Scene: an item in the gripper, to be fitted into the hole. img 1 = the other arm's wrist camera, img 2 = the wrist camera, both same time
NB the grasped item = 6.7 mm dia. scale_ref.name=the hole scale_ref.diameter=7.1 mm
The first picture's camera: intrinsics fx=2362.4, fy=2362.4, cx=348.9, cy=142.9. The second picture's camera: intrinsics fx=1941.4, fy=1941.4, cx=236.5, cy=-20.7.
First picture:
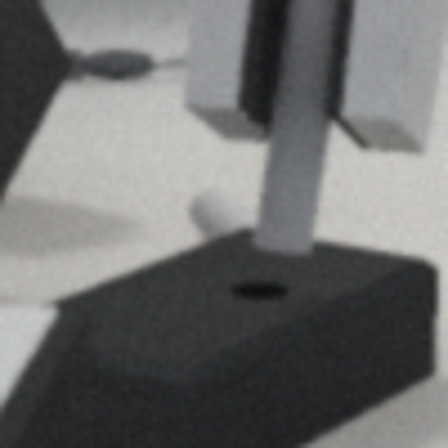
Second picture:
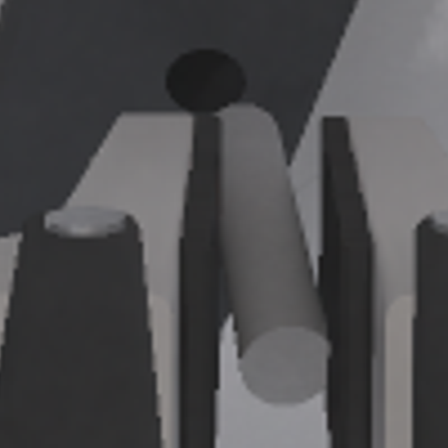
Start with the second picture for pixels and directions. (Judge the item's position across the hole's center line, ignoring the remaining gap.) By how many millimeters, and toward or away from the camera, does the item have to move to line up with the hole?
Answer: 1.7 mm toward the camera.
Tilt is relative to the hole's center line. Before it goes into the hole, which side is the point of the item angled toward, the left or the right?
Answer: It's angled toward the left.
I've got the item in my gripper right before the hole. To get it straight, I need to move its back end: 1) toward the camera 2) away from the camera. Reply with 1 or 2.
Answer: 2
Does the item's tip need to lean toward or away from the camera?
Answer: It needs to lean toward the camera.
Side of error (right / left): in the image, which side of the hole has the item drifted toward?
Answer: Right
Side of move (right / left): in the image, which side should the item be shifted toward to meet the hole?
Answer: Left
